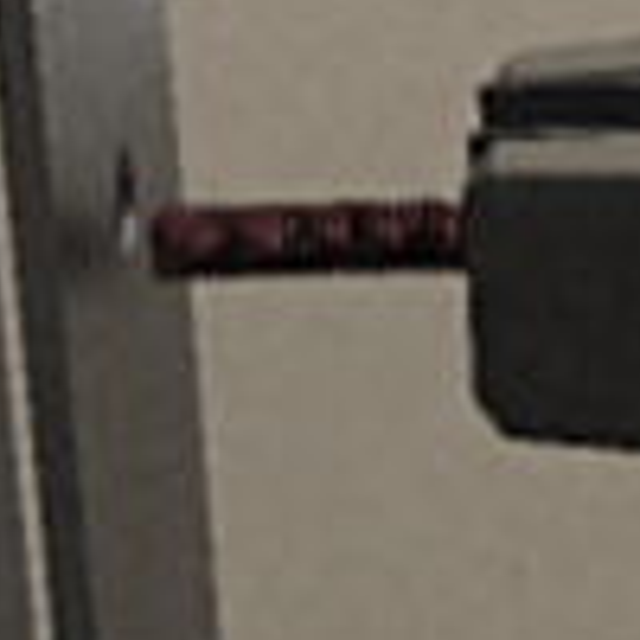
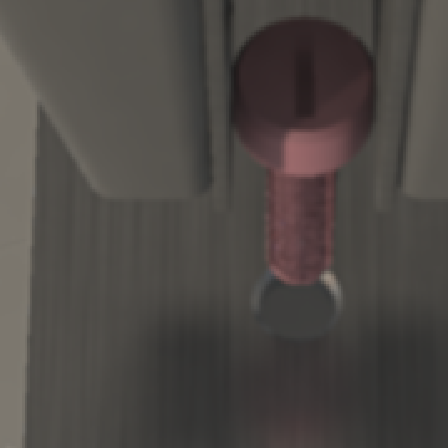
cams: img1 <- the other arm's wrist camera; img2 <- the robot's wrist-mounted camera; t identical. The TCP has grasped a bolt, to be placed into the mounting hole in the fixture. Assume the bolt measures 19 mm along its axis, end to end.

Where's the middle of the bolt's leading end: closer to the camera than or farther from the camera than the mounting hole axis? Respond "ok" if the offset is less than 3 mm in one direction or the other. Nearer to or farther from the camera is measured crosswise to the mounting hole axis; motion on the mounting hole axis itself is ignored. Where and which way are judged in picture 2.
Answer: ok
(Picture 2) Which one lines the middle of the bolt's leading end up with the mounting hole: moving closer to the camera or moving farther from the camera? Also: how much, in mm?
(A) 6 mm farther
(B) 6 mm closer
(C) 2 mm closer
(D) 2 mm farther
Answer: C
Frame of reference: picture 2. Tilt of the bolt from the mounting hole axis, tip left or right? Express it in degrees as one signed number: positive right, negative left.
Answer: 0
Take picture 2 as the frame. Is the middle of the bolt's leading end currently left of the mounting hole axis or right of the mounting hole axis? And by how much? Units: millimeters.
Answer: 0 mm
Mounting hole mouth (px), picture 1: [125, 196]
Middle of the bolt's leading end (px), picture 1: [154, 243]
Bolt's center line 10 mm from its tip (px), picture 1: [362, 237]
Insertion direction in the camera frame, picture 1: [-0.96, 0.00, 0.27]
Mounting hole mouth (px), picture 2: [296, 301]
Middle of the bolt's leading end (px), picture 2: [299, 256]
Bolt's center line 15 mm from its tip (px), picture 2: [303, 115]
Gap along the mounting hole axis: 1 mm
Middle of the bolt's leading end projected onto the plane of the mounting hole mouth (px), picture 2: [299, 267]
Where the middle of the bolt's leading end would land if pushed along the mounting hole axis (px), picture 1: [129, 244]
